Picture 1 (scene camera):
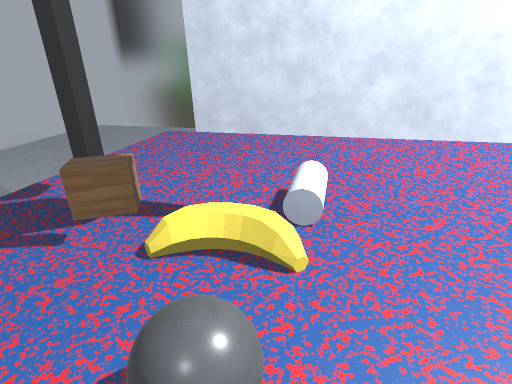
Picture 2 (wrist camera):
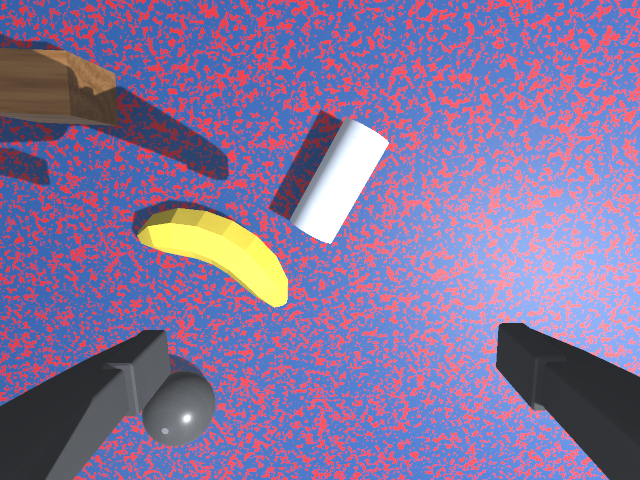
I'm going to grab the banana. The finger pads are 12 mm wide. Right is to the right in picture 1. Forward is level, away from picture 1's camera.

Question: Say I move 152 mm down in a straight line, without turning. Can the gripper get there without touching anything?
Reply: No
